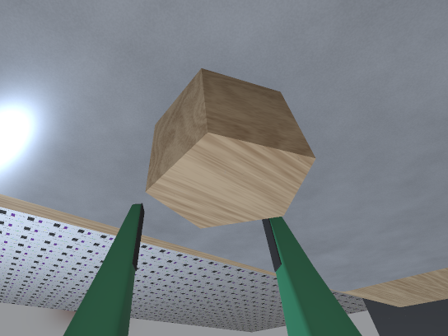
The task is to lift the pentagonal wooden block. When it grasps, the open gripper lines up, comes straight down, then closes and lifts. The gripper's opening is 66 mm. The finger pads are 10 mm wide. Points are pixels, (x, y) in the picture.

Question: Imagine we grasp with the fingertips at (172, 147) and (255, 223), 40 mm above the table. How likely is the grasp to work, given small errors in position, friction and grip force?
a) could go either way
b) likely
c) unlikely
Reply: a
